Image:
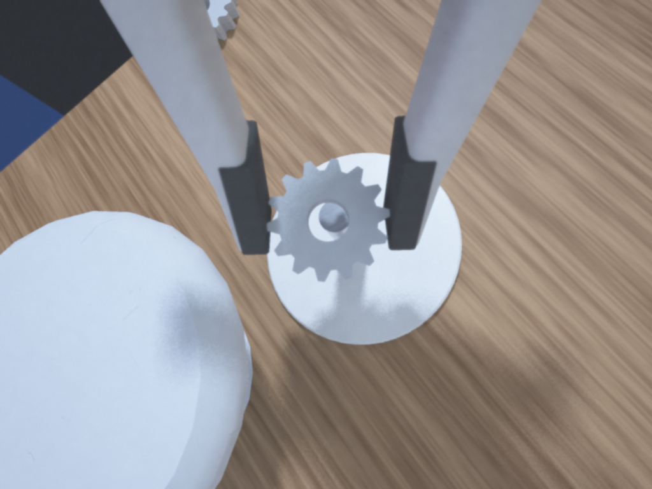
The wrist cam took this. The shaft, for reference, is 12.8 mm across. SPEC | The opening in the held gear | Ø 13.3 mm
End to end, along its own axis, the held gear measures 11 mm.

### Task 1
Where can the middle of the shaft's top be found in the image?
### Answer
(335, 215)

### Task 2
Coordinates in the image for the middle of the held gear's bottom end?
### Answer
(328, 222)

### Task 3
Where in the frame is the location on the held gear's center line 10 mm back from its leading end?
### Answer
(327, 220)

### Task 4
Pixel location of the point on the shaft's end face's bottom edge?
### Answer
(335, 232)

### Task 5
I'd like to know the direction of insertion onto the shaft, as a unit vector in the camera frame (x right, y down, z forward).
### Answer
[0.24, 0.23, 0.94]

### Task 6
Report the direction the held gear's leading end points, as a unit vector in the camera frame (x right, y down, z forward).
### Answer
[0.02, 0.02, 1.00]

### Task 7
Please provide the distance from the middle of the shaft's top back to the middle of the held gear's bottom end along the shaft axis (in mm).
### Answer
14.2 mm

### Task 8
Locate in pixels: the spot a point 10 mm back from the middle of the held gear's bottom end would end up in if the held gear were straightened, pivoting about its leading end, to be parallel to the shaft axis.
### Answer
(321, 213)

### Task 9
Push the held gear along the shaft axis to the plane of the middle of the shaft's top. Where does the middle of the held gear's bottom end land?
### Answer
(337, 233)

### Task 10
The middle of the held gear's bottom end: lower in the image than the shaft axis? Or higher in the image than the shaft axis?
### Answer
Lower

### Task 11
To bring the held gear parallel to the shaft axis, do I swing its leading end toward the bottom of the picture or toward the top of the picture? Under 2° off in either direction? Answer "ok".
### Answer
Down

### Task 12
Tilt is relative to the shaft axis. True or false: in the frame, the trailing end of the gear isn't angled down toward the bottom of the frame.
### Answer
False

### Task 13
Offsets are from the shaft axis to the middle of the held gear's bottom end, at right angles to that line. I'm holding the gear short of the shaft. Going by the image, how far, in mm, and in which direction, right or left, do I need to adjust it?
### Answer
0.8 mm, left

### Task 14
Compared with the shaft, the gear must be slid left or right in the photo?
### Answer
Left

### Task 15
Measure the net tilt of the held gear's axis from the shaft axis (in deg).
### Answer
18°
